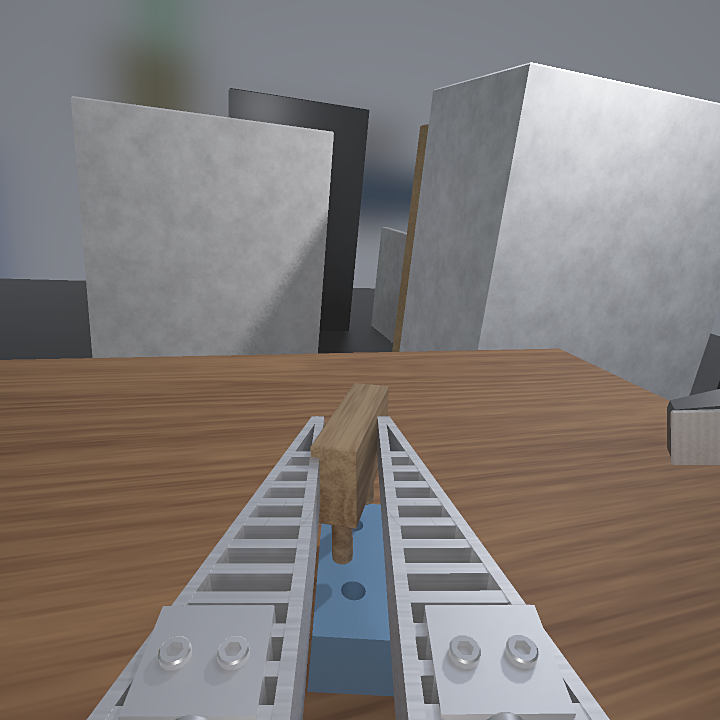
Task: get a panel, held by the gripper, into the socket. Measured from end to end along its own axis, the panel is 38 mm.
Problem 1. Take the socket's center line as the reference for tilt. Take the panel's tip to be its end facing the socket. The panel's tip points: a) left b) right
b

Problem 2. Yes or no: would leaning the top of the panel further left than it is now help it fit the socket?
no

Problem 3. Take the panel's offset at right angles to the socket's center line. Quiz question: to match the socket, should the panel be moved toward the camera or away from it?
Toward it

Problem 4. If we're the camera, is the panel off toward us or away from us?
away from us

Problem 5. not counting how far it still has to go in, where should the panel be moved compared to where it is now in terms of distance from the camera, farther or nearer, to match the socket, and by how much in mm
nearer, 5.3 mm

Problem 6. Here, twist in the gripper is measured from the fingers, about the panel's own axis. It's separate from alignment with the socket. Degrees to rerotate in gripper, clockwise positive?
-14°

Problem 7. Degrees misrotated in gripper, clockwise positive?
+14°

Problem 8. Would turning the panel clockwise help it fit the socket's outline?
No.

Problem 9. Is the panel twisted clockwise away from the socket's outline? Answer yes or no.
Yes
